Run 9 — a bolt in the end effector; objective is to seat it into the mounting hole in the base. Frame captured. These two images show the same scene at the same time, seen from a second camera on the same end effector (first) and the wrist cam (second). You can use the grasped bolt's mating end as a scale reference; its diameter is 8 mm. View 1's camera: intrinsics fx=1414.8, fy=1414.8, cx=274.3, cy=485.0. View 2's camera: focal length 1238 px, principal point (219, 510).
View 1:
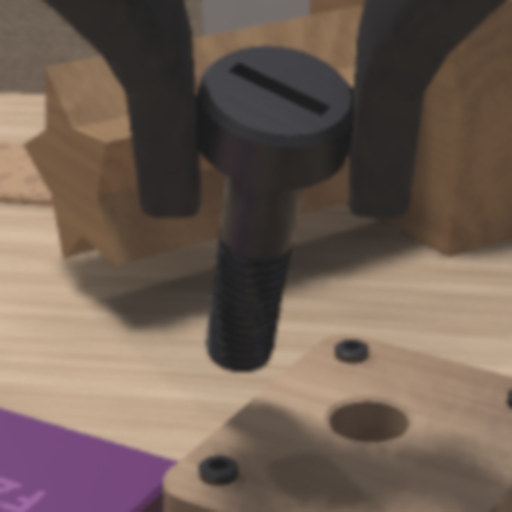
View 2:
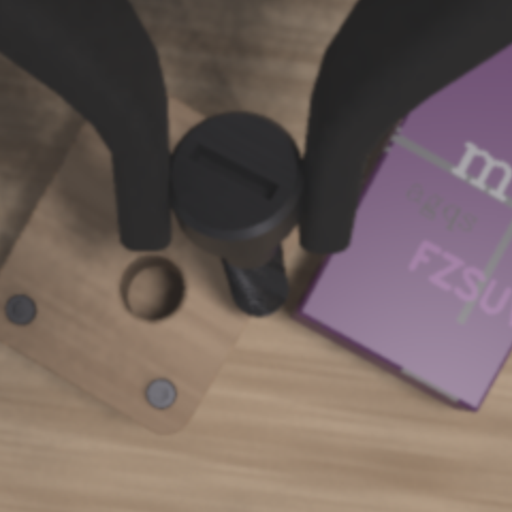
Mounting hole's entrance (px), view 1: (369, 418)
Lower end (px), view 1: (238, 349)
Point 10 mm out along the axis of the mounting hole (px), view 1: (372, 342)
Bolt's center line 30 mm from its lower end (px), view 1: (272, 136)
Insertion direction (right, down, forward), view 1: [0.00, 0.83, 0.56]
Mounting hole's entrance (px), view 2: (152, 287)
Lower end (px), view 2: (260, 291)
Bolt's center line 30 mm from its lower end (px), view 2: (238, 194)
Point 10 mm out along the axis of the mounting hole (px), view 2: (149, 282)
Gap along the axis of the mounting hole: 9 mm
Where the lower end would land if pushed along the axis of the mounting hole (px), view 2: (257, 295)
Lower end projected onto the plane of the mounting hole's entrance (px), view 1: (240, 414)
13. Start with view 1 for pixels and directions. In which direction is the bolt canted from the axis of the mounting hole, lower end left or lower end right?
Left
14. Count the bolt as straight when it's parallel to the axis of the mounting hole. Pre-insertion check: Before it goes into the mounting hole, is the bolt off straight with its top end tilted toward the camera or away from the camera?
Its top end is tilted 17.2° toward the camera.
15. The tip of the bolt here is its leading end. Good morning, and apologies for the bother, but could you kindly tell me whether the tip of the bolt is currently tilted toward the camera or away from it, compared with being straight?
Away
